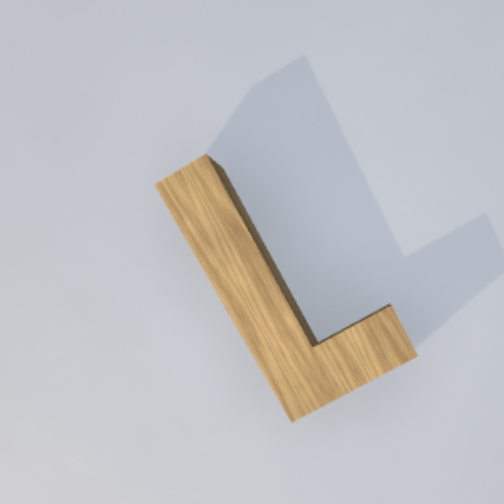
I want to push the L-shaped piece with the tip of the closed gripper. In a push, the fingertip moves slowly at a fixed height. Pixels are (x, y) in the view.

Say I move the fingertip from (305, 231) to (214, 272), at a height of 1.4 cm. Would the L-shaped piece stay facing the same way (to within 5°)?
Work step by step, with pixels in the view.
In the view, it goes mostly left.
The center of mass is at (285, 309).
The push's line passes above the center of mass.
Pushing left, above the center of mass, turns it counterclockwise.
Answer: No.
